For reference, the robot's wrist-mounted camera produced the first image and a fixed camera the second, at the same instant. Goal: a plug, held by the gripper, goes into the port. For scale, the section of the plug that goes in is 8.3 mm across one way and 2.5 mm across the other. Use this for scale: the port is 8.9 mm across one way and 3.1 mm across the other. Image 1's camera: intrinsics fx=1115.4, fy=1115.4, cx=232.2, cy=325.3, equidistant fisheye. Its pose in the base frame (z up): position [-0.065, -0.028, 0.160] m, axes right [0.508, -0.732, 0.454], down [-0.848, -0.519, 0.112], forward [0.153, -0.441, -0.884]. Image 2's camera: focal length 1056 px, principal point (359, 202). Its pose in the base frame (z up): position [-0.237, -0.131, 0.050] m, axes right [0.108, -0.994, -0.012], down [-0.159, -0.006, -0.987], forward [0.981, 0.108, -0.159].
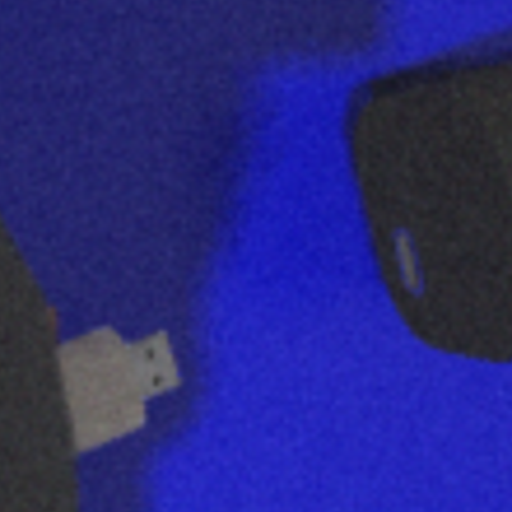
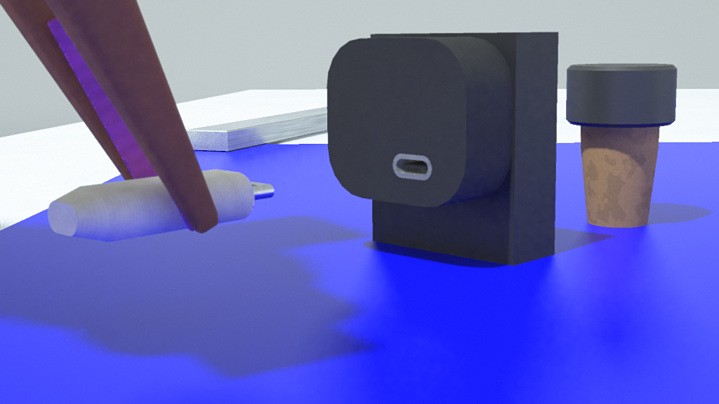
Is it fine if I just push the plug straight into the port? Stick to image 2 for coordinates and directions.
Yes. It's lined up and straight, so slide it straight in.
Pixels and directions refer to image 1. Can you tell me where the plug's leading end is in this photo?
(170, 357)
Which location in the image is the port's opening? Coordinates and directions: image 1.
(409, 261)
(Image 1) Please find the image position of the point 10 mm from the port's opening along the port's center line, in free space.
(356, 282)
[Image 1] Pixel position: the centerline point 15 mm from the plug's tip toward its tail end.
(72, 397)
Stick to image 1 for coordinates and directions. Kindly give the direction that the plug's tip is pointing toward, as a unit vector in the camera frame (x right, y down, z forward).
[0.85, -0.34, 0.39]
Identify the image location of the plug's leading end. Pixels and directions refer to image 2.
(260, 189)
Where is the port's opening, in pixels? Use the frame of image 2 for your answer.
(412, 166)
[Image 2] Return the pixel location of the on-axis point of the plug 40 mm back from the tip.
(64, 218)
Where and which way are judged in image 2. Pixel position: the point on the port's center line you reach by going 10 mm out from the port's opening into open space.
(379, 171)
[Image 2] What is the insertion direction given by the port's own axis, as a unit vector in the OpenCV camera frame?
[0.70, -0.12, 0.70]
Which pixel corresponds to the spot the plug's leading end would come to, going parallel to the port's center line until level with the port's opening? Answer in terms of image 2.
(412, 166)
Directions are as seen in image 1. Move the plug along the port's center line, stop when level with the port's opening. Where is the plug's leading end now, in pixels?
(409, 261)
